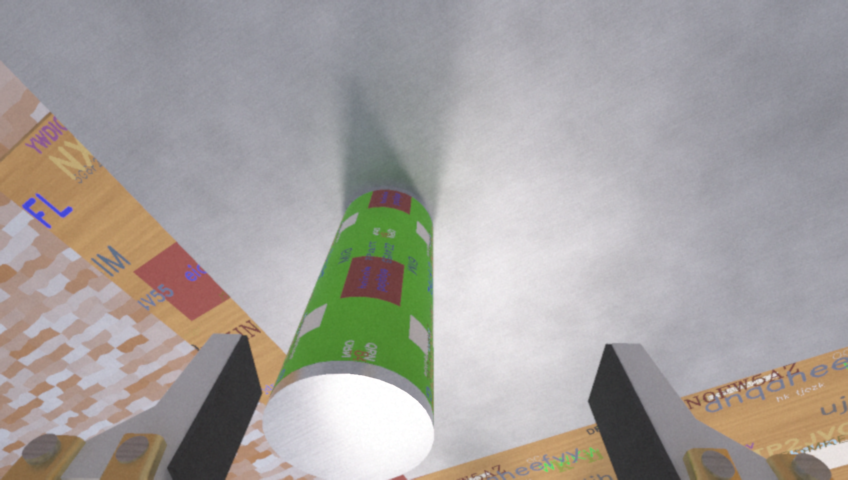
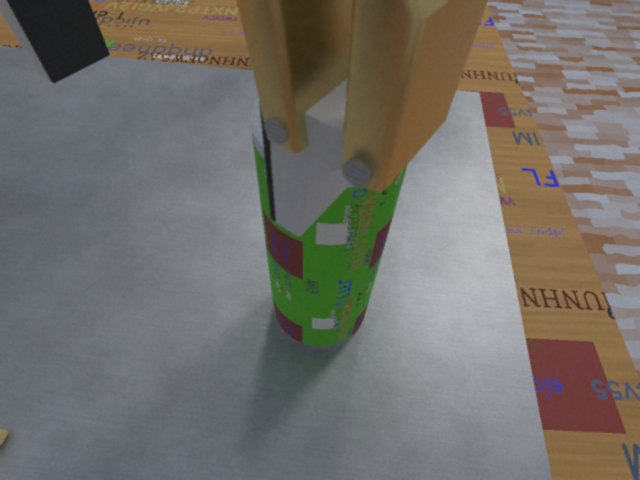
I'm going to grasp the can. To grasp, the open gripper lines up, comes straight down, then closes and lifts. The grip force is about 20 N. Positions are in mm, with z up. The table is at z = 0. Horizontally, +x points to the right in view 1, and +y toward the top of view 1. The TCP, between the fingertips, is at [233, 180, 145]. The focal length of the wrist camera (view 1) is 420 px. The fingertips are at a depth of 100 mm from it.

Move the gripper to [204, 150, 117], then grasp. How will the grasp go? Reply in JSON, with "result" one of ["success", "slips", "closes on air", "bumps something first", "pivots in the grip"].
{"result": "success"}
